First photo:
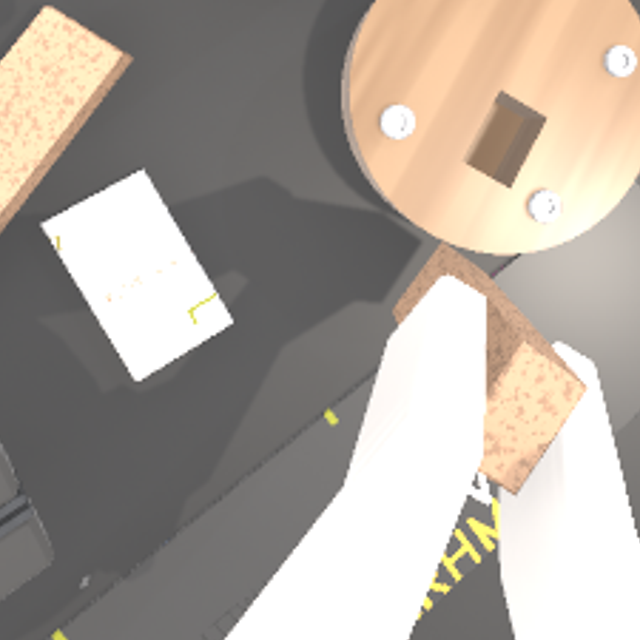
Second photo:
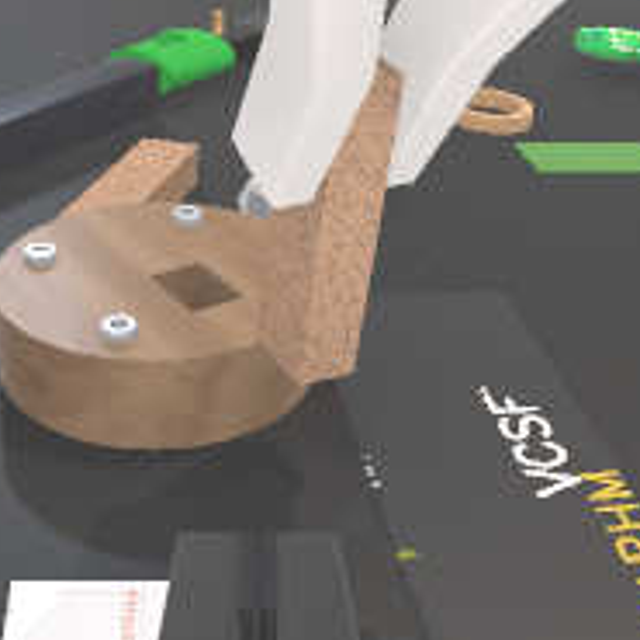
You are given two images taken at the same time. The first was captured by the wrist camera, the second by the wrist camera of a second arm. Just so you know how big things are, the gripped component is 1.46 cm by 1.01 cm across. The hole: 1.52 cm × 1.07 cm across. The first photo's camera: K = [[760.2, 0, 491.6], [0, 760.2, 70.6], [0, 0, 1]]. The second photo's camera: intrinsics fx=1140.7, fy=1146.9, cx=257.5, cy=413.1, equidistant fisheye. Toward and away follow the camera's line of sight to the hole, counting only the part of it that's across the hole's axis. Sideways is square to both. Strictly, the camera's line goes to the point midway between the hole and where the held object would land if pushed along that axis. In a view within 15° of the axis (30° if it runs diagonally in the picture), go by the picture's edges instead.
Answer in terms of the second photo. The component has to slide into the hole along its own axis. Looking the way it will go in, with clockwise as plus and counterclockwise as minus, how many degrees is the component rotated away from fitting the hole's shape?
+7°
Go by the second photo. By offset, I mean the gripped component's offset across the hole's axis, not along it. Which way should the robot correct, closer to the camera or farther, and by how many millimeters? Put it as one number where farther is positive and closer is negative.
+23.1 mm
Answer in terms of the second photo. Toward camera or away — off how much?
23.1 mm toward the camera.
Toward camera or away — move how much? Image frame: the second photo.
23.1 mm away from the camera.
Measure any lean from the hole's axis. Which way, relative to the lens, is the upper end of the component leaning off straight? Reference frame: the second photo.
Toward the lens
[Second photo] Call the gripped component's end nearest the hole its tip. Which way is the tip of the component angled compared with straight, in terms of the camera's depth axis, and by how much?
Away from the camera, 3°
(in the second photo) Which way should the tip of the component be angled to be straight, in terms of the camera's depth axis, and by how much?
Toward the camera, 3°
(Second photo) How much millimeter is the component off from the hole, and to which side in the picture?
18.5 mm to the right
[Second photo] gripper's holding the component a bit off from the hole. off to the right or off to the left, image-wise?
to the right
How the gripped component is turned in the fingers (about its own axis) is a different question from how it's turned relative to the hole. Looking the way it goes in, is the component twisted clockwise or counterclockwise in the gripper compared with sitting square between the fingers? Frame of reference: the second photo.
It's twisted clockwise in the gripper.
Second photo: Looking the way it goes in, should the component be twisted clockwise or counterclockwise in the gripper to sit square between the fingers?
It should be twisted counterclockwise in the gripper.
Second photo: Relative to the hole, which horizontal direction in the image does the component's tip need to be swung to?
Right
